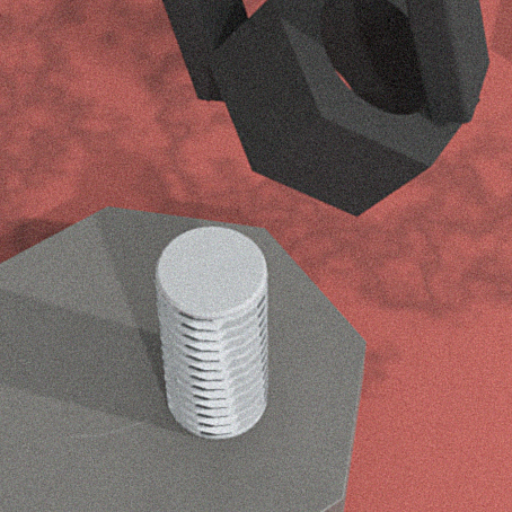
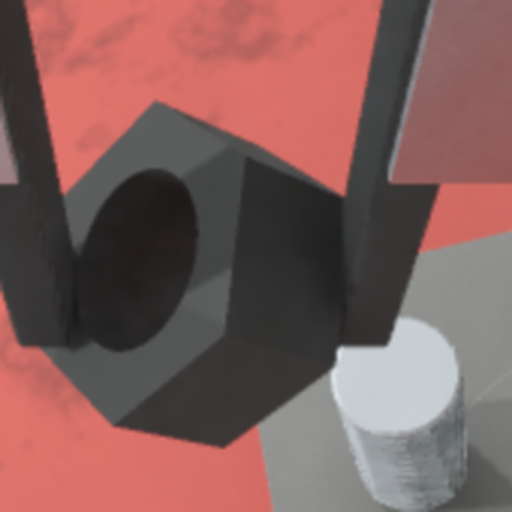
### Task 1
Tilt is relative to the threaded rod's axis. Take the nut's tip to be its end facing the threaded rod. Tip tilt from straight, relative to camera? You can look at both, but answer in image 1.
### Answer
8° away from the camera.
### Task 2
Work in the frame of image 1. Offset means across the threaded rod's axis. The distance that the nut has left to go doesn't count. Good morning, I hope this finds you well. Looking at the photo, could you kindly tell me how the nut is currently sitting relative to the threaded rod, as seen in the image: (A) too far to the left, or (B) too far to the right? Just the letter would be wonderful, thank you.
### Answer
B
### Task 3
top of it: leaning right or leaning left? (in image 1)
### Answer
right
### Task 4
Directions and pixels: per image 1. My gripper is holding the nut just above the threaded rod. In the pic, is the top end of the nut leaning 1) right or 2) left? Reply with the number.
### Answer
1
